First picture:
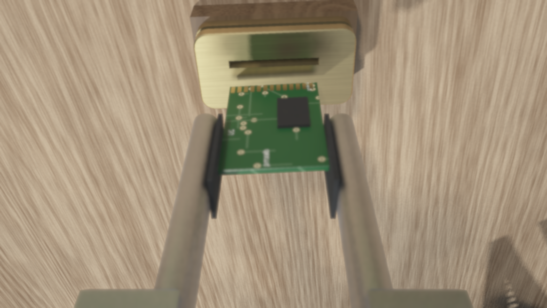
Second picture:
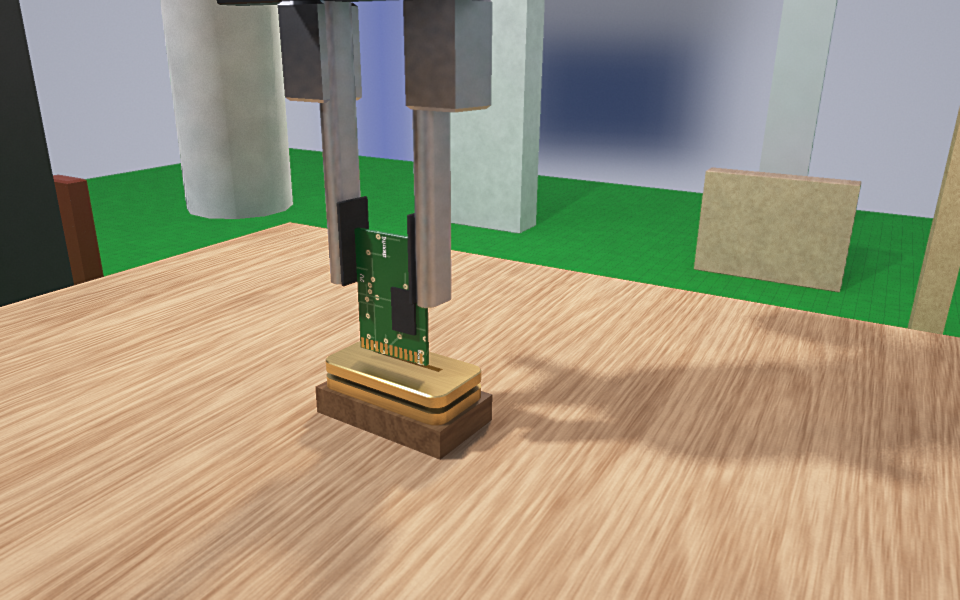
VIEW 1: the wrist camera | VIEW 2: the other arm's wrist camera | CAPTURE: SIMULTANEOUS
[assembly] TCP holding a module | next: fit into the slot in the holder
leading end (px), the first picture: (273, 86)
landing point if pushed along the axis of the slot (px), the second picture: (394, 366)
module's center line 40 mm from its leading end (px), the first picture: (273, 168)
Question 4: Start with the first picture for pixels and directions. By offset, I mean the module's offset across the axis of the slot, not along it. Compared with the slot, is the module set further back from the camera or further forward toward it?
Further back
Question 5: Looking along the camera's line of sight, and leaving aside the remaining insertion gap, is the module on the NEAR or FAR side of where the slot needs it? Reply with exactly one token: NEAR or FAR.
FAR
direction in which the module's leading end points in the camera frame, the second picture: [-0.01, 0.94, 0.33]
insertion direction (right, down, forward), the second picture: [-0.01, 0.94, 0.34]
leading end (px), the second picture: (393, 356)
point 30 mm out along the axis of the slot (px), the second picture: (404, 274)
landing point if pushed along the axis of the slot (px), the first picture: (273, 80)
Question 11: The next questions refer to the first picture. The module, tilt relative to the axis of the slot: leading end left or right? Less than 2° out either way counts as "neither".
neither
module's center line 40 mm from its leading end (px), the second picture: (389, 236)
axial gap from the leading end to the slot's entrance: 3.7 mm
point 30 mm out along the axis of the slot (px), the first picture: (275, 117)
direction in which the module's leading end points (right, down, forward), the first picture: [0.00, -0.62, 0.79]
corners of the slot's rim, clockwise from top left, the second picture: (372, 351), (377, 349), (443, 369), (438, 372)
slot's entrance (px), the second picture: (407, 360)
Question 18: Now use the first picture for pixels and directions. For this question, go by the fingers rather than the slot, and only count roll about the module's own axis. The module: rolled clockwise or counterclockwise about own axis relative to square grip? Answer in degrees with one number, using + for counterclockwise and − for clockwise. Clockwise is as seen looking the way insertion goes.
+3
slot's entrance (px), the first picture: (273, 63)
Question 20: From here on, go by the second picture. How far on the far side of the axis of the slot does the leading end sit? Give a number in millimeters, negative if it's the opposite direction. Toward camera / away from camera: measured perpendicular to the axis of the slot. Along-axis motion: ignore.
-4.4
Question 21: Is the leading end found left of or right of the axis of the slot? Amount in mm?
left, 4.2 mm
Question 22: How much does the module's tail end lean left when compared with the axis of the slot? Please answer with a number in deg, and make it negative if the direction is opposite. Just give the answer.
0
